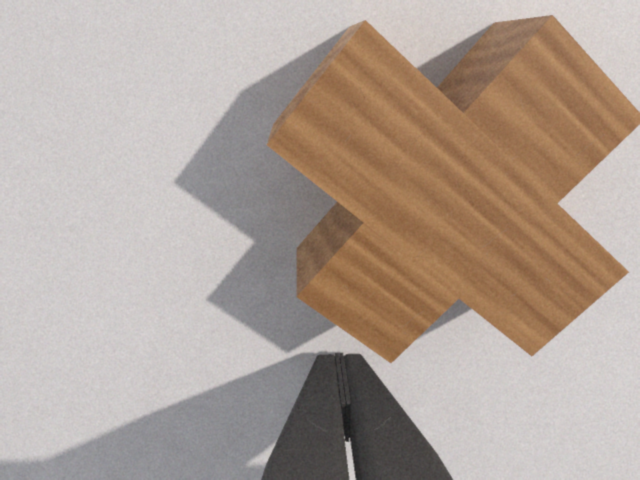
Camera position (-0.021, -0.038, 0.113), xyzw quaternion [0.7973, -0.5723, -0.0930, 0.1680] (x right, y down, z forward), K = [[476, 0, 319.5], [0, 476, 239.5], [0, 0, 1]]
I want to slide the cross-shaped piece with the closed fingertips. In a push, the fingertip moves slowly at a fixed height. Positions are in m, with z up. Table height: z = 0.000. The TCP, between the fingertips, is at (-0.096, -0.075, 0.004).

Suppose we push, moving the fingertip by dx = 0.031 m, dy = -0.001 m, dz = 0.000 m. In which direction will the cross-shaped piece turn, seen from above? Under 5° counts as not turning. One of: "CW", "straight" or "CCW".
straight

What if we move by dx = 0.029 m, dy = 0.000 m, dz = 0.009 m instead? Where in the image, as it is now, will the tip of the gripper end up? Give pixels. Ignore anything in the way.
(382, 298)
